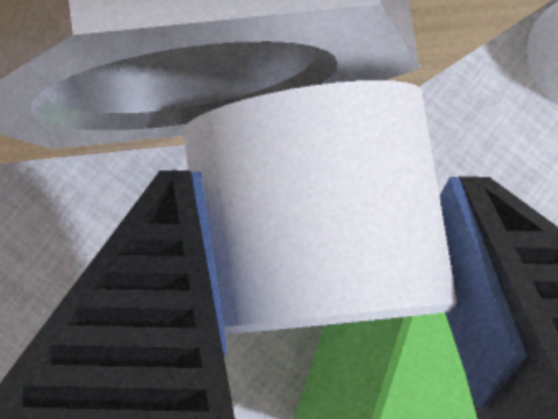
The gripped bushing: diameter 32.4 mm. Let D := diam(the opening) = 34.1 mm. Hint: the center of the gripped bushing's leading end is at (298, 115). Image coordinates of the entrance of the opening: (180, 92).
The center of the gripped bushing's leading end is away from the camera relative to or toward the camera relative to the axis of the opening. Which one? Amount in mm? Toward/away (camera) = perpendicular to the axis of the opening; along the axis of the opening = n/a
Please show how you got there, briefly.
Leading end at (298, 115), opening at (180, 92)
Gap along the axis ≈ 1.4 mm
Pushed straight in, it lands at (297, 105)
Its miss has a component of 31.8 px away from the camera
Scale that way ≈ 1.72 px/mm
Offset = 31.8 / 1.72 = 18.5 mm
Answer: away, 18.5 mm
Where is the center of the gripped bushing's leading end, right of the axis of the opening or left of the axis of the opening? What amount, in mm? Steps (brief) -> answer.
Leading end at (298, 115), opening at (180, 92)
Gap along the axis ≈ 1.4 mm
Pushed straight in, it lands at (297, 105)
Its miss has a component of 113.2 px right
Scale that way ≈ 7.72 px/mm
Offset = 113.2 / 7.72 = 14.7 mm
Answer: right, 14.7 mm
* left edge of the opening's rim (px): (50, 114)
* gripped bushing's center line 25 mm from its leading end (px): (324, 291)
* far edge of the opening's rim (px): (191, 120)
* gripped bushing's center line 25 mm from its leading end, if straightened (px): (324, 291)
